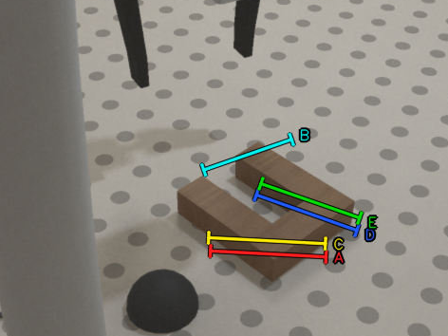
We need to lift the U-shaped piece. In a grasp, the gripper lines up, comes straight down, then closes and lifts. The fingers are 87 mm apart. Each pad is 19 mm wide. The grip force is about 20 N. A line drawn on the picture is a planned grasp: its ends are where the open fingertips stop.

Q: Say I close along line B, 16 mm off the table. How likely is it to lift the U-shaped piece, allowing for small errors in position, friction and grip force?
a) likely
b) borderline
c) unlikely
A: a
